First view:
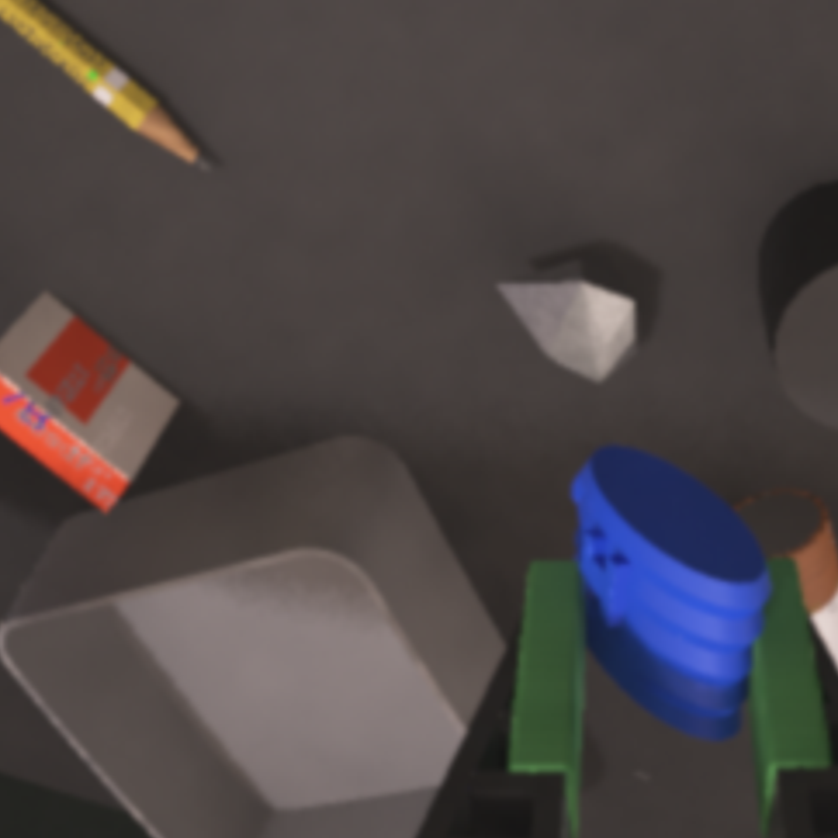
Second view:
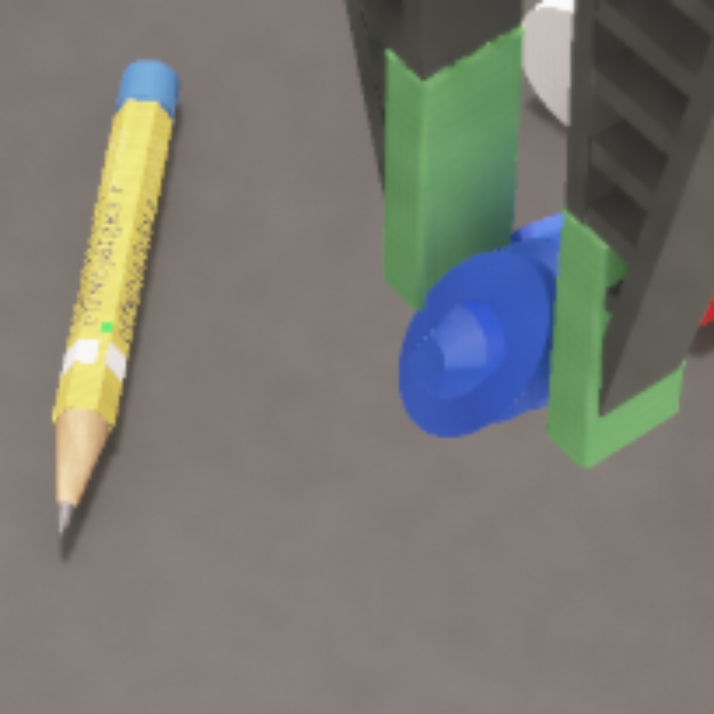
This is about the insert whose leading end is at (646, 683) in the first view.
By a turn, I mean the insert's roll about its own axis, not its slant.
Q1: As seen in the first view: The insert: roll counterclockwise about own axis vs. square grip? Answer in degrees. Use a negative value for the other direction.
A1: 27
